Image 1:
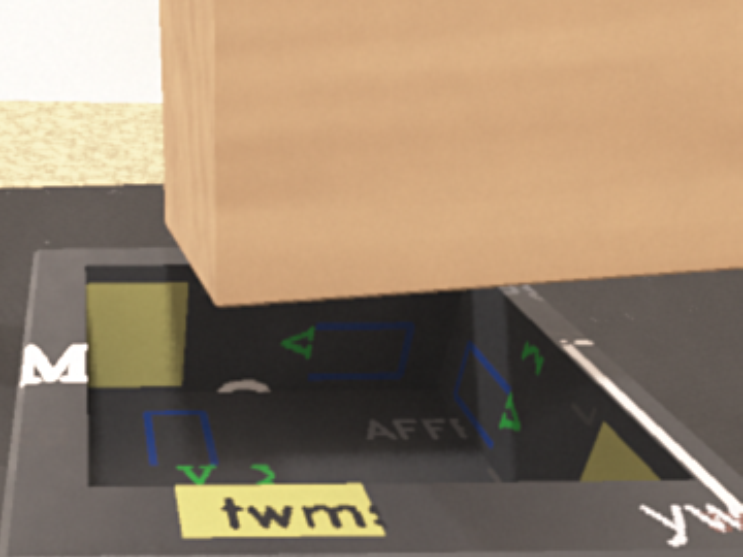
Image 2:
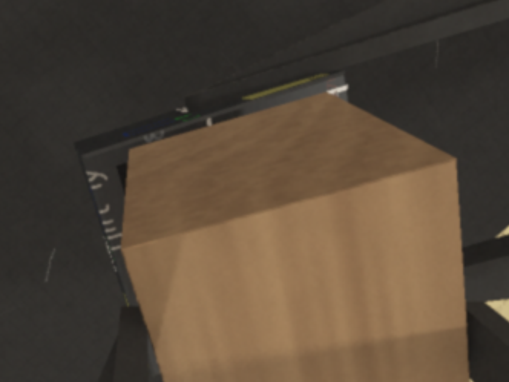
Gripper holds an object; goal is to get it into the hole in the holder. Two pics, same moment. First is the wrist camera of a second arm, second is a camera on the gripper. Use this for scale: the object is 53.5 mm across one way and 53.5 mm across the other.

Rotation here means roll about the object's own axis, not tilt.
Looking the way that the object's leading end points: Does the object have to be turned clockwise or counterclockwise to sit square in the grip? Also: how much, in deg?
clockwise, 15 degrees
